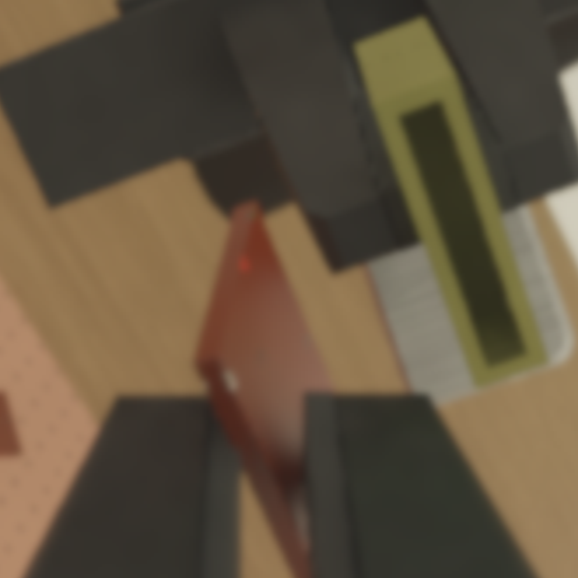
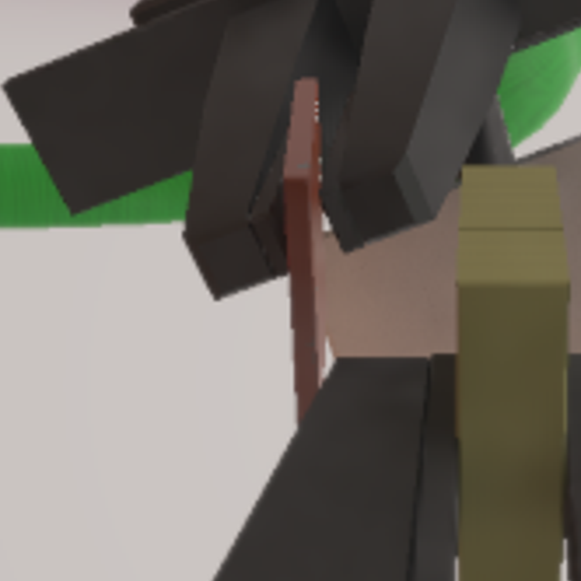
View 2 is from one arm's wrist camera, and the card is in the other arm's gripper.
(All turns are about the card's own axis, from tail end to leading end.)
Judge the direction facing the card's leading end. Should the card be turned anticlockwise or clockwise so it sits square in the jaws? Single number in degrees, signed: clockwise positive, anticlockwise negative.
-22

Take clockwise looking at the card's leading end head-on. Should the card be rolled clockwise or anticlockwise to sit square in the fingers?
Anticlockwise

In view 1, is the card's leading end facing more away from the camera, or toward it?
Away
